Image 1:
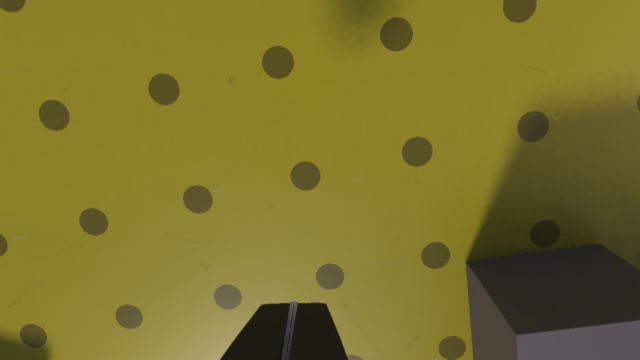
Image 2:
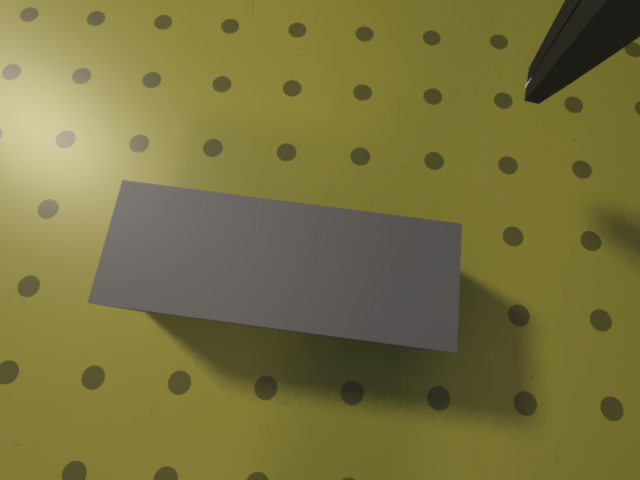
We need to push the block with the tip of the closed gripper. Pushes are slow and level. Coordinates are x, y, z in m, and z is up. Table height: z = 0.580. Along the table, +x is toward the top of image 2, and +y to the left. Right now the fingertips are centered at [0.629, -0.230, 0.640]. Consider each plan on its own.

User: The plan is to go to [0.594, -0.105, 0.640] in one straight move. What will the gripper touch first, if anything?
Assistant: Nothing

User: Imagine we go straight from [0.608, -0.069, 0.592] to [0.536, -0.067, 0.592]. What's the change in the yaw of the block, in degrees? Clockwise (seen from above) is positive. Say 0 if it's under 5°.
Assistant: -40

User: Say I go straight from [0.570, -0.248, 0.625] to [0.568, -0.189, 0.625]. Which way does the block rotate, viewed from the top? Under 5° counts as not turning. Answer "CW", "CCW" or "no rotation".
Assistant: no rotation

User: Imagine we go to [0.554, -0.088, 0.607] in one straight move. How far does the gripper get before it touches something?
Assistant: About 0.088 m

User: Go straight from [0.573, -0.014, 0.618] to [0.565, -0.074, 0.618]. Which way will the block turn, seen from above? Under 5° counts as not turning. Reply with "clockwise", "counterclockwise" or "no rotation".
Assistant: no rotation

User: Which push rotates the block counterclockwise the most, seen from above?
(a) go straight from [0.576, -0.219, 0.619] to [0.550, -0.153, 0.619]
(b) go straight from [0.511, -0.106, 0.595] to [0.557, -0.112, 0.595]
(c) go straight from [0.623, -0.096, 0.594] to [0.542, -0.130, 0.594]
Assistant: (c)

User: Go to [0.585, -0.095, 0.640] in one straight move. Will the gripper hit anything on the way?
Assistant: No
